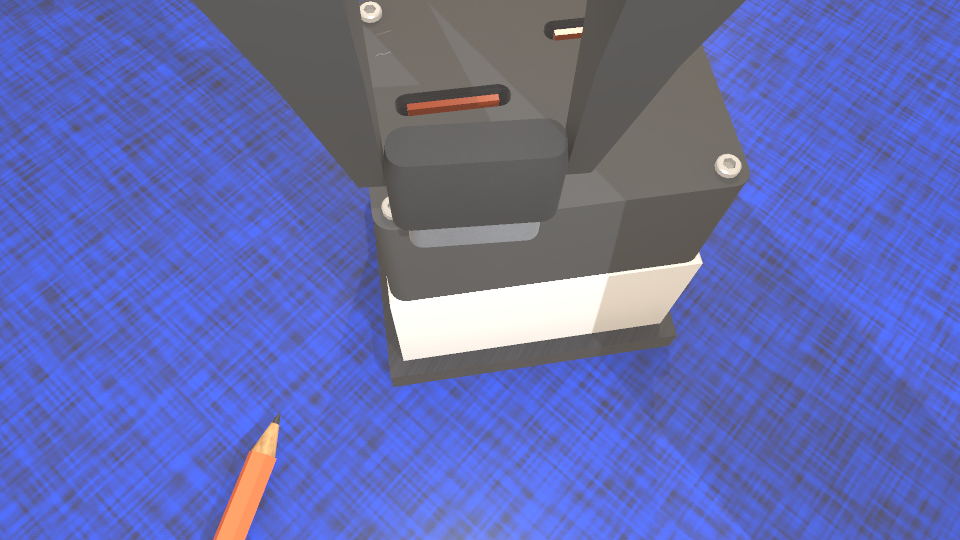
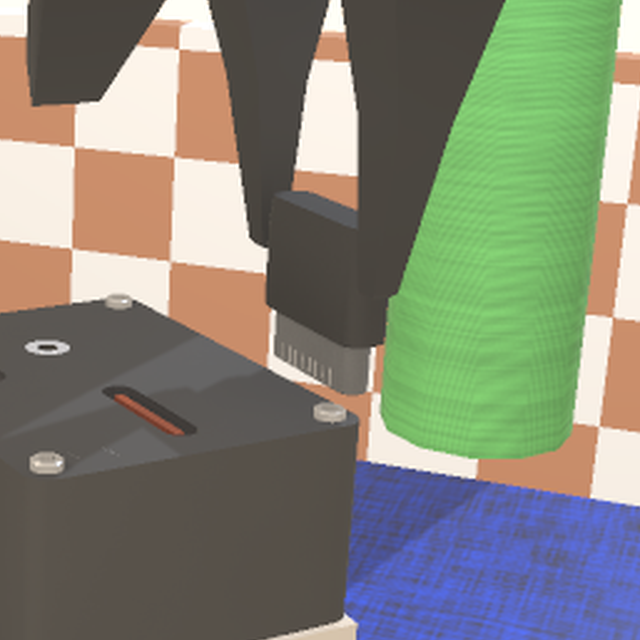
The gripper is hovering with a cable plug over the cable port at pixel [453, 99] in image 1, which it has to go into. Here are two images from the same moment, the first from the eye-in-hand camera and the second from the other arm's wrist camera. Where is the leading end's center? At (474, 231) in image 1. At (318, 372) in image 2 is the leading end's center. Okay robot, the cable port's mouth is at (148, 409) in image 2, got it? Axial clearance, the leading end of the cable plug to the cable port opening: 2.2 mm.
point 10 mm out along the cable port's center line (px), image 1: (452, 72)
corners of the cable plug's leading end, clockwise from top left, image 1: (409, 223), (535, 214), (539, 239), (411, 249)
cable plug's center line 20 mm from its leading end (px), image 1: (475, 184)
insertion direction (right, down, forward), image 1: [-0.03, 0.42, 0.91]
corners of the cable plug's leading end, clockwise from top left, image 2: (268, 353), (295, 349), (373, 393), (344, 397)
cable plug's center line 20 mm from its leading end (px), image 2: (325, 278)
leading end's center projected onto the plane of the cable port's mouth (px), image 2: (318, 382)
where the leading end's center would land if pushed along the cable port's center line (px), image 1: (474, 236)

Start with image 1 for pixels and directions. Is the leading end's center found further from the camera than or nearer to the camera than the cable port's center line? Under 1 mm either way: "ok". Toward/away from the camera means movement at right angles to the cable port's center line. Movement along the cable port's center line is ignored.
nearer

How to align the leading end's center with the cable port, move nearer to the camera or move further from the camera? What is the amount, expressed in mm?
39.2 mm further

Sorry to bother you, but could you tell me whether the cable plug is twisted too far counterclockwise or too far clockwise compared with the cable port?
Clockwise

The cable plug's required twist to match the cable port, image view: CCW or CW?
CCW
